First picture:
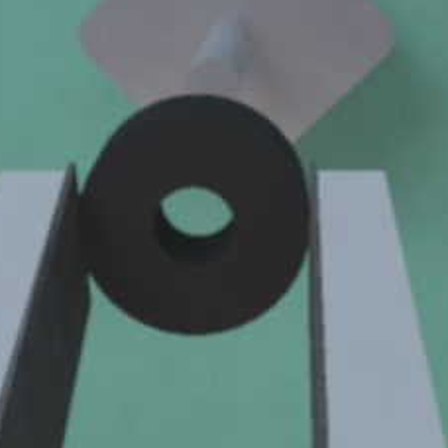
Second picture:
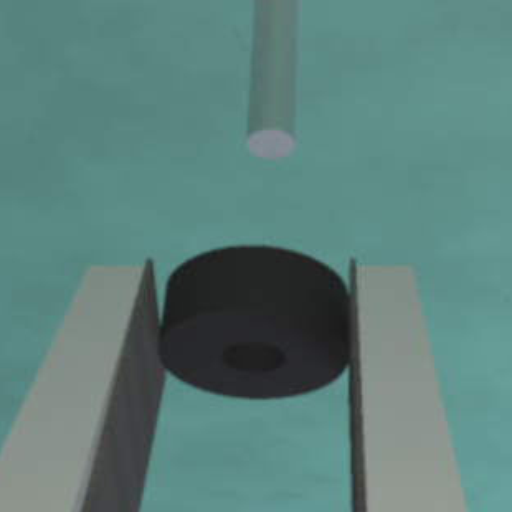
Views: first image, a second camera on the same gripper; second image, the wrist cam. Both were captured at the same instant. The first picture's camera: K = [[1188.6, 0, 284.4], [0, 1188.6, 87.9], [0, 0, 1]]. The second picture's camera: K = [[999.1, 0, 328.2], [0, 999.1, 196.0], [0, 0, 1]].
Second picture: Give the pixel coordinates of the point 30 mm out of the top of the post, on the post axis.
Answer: [262, 352]
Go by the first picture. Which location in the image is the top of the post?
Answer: [211, 86]
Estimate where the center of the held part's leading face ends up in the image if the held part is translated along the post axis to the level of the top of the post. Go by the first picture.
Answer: [215, 143]
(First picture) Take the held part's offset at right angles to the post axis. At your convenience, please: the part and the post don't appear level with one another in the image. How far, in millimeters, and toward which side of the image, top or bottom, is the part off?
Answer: Toward the bottom, 6.7 mm
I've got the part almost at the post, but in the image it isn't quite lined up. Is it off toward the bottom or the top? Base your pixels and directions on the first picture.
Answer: bottom
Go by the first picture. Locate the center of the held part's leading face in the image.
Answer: [199, 199]
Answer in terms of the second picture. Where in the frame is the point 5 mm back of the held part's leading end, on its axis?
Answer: [255, 334]
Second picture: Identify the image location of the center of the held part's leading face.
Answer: [257, 294]
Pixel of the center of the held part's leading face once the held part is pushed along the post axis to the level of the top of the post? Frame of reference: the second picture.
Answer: [265, 112]
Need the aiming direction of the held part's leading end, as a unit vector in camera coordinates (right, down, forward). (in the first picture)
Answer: [-0.01, -0.21, 0.98]
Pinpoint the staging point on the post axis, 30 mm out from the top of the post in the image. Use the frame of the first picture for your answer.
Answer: [191, 137]
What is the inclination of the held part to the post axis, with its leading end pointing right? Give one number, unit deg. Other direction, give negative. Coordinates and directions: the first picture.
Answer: -1
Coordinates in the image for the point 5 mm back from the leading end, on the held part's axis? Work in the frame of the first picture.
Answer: [195, 216]
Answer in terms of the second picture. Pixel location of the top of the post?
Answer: [270, 144]
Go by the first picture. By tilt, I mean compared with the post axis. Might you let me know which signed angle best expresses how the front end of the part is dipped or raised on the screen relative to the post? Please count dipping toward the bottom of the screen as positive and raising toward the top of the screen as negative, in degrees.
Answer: -3°
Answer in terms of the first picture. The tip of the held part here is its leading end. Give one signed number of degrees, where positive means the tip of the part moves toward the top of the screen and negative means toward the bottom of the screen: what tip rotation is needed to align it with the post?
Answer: -3
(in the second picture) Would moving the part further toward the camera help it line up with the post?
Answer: No
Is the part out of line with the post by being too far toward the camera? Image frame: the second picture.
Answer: Yes
